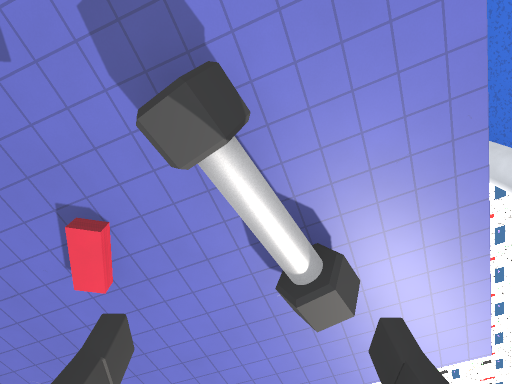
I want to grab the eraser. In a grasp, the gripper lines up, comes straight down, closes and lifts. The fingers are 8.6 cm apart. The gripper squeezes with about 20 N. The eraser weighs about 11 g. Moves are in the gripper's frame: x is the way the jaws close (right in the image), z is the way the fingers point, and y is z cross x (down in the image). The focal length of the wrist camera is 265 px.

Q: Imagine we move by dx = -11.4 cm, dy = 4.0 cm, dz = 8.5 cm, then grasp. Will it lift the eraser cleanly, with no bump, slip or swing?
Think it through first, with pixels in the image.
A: Open fingertips: (24, 257) and (149, 259)
Their height above the table: 0.8 cm
Way in: clear.
The fingers overlap it by 0.4 cm from their tips.
Width at the pads: 2.3 cm
Once gripped, the pads press on it head-on.
Weight: about 11 g
Center of mass: (91, 257), 0.0 cm horizontally from the middle of where it's gripped
The pads can hold that.
Answer: Yes

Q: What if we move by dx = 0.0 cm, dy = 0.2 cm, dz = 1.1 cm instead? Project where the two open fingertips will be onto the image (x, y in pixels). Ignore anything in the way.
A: (143, 310) and (360, 313)

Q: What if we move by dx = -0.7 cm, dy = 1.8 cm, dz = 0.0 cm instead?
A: (120, 363) and (345, 365)

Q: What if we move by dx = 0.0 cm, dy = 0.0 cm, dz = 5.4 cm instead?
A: (172, 240) and (331, 243)

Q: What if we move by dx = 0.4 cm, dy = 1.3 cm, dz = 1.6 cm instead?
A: (160, 318) and (360, 321)
